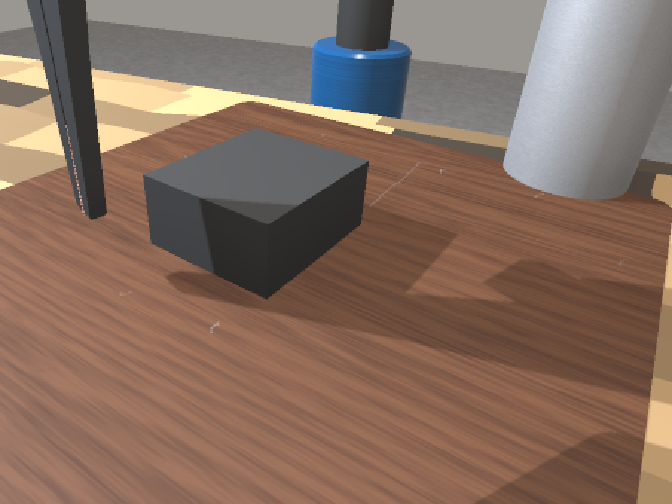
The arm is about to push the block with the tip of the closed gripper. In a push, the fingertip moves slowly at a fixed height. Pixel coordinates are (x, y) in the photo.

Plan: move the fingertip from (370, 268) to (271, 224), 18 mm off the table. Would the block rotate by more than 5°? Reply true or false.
true
